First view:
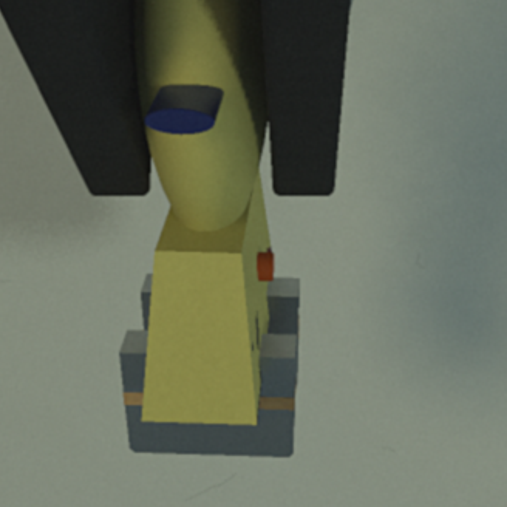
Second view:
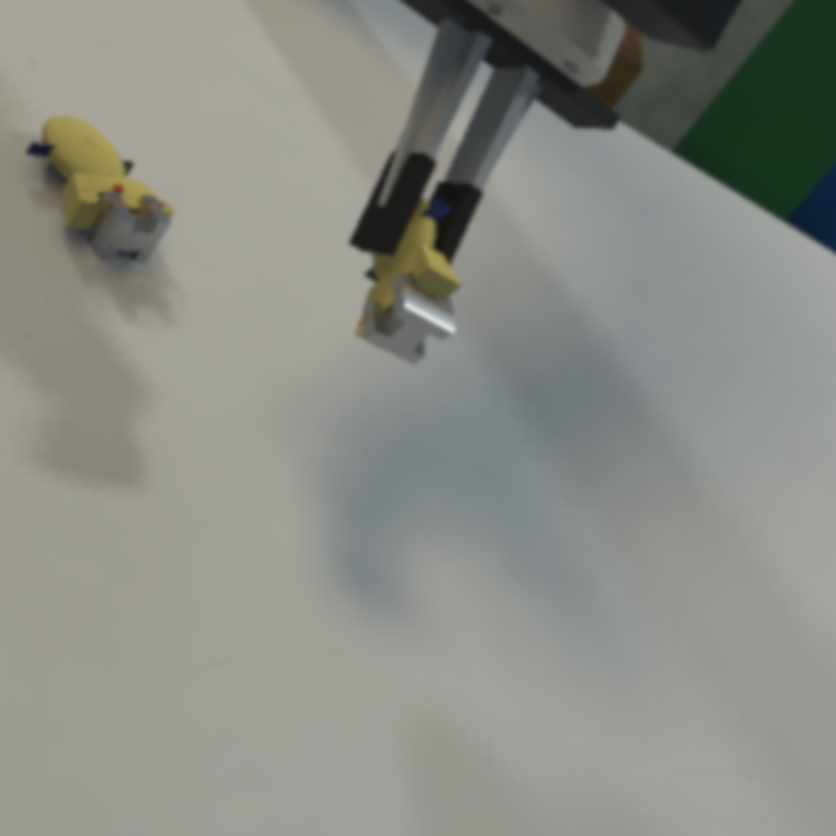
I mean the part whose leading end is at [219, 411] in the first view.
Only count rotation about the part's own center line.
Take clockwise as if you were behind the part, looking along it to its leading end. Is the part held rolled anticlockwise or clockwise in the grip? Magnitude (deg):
Clockwise, 1.7°

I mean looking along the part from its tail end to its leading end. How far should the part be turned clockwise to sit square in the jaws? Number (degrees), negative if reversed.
-1.7
